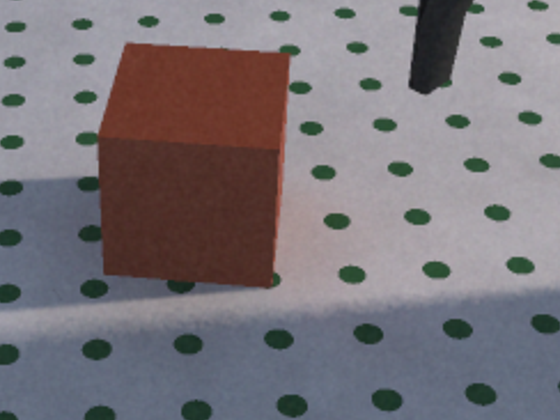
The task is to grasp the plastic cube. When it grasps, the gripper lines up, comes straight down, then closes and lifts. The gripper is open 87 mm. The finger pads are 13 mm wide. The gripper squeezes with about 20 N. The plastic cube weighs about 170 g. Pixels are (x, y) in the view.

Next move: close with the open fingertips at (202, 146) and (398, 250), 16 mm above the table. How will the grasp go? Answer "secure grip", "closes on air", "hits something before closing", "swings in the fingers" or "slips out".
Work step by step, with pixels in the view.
Way in: a finger hits the plastic cube at (190, 56).
Answer: hits something before closing
